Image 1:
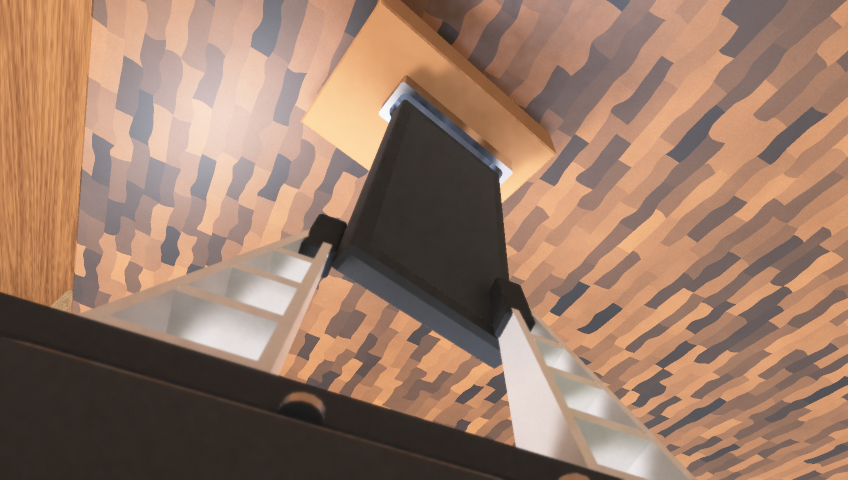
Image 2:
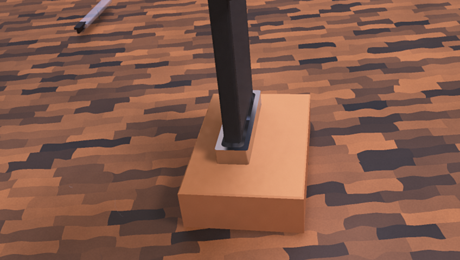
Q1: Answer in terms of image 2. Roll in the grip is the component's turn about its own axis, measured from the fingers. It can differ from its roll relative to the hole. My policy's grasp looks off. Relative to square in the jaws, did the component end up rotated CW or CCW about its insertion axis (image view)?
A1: CW
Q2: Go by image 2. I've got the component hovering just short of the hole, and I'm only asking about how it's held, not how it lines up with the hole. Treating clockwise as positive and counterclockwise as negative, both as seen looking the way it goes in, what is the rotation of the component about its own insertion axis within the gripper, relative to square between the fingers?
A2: 18°
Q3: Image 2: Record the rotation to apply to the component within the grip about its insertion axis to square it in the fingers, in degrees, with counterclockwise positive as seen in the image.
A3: +18°
